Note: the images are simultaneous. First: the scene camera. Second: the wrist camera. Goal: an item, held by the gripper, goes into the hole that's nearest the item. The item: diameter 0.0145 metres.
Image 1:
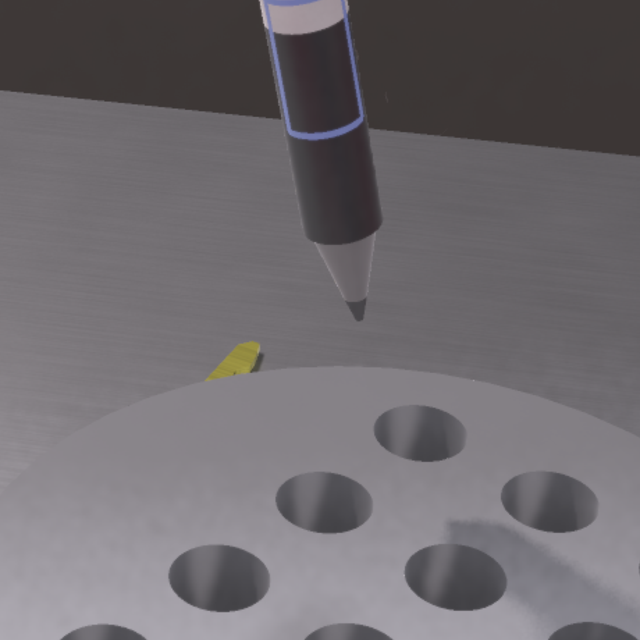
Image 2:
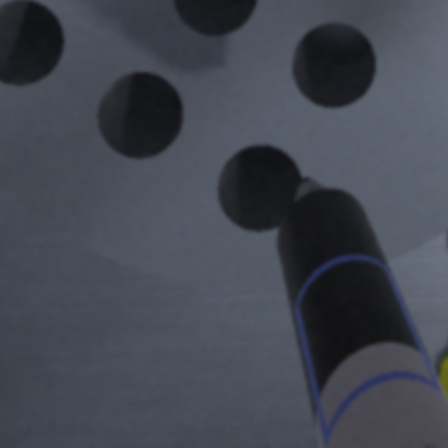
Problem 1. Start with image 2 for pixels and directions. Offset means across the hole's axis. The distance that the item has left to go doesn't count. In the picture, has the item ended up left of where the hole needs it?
Yes

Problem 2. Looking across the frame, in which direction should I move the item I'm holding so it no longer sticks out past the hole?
To the right.

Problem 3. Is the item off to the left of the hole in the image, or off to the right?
It's off to the left.

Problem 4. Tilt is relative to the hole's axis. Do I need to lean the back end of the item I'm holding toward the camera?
No.

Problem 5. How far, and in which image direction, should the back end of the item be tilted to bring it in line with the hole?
13° to the left

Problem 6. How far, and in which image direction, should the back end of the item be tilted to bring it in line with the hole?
13° to the left

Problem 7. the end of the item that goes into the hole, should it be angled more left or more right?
right

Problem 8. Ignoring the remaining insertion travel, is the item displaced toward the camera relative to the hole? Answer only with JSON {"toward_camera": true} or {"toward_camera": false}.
{"toward_camera": false}
